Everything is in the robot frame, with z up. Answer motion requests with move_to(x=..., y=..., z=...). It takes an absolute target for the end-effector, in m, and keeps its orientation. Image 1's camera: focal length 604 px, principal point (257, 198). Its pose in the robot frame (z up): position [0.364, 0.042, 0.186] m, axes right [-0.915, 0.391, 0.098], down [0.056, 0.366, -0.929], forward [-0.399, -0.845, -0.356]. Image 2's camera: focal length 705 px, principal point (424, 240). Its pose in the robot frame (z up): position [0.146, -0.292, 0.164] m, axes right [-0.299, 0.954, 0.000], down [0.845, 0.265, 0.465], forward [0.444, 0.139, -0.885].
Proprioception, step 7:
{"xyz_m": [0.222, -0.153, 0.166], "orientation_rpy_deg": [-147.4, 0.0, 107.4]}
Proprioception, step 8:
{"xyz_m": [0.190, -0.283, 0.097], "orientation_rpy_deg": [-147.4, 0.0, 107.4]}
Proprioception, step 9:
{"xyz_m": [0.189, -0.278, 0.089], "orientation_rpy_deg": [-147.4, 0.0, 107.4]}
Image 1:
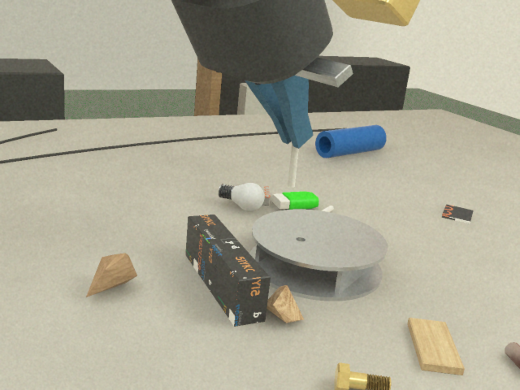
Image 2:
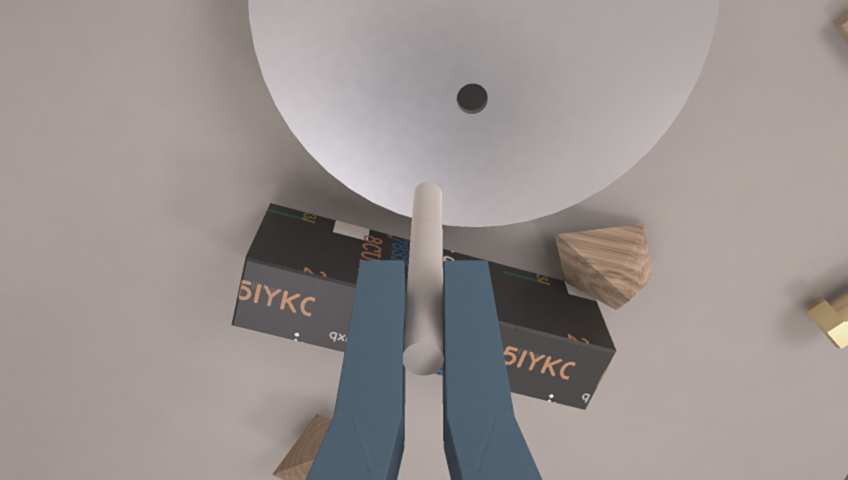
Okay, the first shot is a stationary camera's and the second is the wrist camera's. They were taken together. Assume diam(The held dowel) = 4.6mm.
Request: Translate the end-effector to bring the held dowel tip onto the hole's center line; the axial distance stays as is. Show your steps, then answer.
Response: Now at [0.189, -0.278, 0.089]
Move by [-0.008, 0.007, 0.000]
x: 0.189 - 0.008 = 0.181
y: -0.278 + 0.007 = -0.271
z: 0.089 + 0.000 = 0.089
So: move_to(x=0.181, y=-0.271, z=0.089)
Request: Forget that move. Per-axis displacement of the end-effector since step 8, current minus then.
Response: [-0.001, 0.005, -0.008]
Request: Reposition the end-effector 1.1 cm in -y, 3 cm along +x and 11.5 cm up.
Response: move_to(x=0.219, y=-0.289, z=0.204)
